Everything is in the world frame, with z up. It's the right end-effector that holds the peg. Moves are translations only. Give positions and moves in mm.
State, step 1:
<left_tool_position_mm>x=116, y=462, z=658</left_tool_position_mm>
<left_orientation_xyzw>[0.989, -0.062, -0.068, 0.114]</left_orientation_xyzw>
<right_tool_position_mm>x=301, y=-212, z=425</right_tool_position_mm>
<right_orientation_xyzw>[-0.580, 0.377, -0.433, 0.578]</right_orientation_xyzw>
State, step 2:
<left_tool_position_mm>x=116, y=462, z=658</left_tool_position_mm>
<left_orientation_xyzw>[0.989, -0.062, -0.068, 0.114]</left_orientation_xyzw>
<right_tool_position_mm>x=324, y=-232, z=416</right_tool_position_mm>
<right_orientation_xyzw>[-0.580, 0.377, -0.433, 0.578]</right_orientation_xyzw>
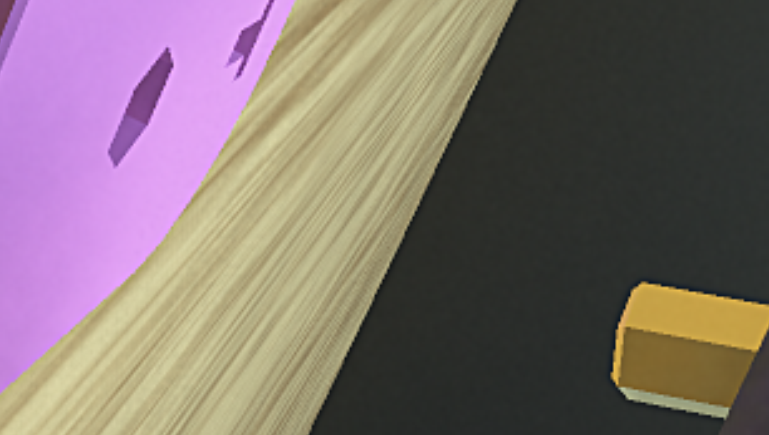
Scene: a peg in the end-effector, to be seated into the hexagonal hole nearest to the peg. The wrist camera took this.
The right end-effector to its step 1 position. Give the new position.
x=301, y=-212, z=425
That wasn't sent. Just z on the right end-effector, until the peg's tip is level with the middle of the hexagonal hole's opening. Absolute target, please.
x=324, y=-232, z=382
